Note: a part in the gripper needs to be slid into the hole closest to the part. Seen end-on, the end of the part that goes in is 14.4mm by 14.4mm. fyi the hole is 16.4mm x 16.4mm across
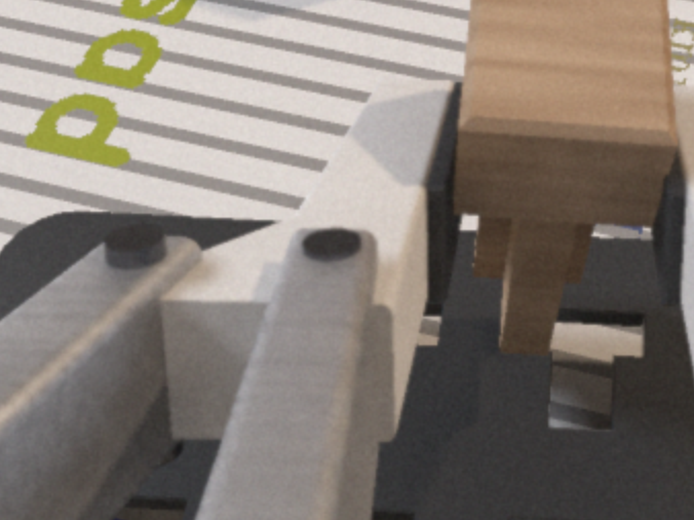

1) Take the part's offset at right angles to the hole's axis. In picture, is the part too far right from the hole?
No
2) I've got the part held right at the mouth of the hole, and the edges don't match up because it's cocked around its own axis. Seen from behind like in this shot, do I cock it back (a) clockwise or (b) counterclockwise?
a
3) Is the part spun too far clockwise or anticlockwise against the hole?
anticlockwise
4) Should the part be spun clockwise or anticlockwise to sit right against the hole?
clockwise
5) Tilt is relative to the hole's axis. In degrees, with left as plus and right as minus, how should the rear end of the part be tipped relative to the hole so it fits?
+5°
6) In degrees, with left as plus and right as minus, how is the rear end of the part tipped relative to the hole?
-5°
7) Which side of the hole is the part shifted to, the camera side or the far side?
The far side, 5 mm.
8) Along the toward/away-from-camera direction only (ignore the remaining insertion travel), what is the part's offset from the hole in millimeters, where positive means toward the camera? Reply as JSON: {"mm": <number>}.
{"mm": -5}
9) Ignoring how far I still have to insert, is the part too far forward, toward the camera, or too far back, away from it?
It's too far back.
